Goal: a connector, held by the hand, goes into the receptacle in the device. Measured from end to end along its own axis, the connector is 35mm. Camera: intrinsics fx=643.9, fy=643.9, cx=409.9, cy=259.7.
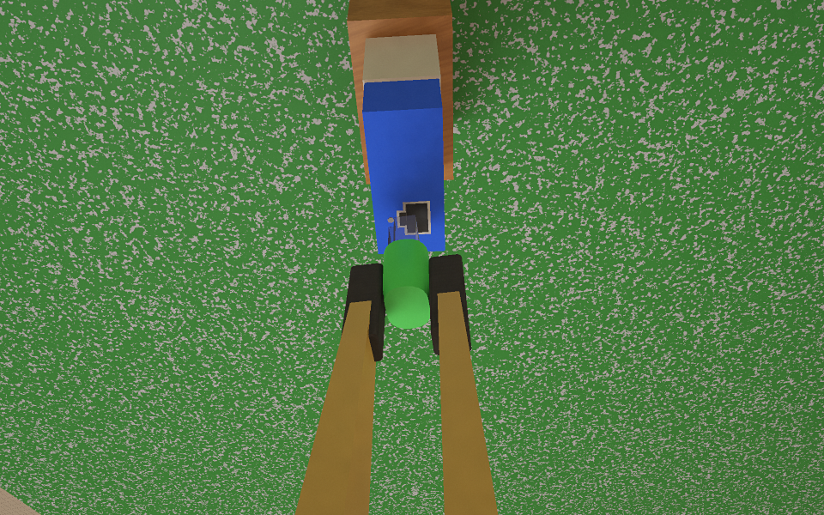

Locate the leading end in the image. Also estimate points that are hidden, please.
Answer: [407, 230]

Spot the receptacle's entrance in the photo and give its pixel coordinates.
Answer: [417, 218]

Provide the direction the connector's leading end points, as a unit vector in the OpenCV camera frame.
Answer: [-0.01, -0.62, 0.78]

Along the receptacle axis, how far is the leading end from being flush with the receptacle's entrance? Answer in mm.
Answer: 7.9 mm

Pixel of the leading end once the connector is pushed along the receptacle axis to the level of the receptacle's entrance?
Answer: [406, 215]

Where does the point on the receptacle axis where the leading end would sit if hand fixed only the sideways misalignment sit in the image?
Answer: [417, 234]

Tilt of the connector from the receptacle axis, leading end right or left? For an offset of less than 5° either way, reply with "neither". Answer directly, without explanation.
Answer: neither

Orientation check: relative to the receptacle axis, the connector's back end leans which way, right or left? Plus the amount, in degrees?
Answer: left, 1°

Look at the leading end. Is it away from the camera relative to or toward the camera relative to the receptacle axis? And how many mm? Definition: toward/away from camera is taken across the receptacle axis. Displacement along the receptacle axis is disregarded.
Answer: toward, 1.5 mm

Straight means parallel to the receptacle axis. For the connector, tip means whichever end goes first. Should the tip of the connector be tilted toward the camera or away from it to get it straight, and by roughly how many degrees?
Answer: Toward the camera, 4°

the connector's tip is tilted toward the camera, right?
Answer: no

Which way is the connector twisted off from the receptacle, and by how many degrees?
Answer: Counterclockwise, 5°

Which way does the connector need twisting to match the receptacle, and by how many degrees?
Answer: Clockwise, 5°
